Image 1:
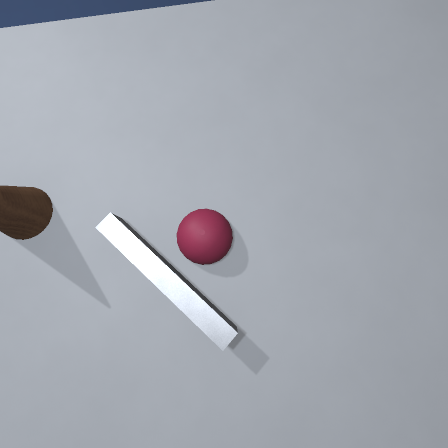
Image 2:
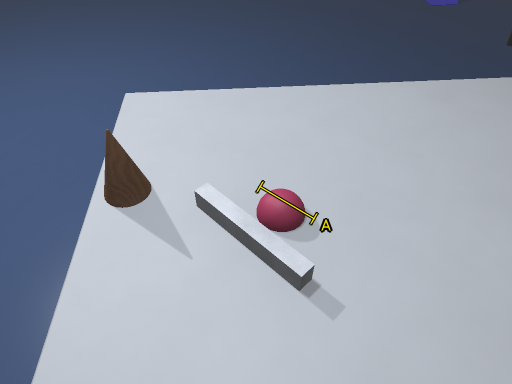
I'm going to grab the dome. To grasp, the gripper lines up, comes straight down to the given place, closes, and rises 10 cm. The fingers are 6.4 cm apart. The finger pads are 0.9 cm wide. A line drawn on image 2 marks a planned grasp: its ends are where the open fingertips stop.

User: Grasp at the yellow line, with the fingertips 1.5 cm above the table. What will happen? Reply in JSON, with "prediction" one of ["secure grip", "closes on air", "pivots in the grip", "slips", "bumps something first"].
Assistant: {"prediction": "slips"}

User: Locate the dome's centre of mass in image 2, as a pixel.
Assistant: (281, 206)
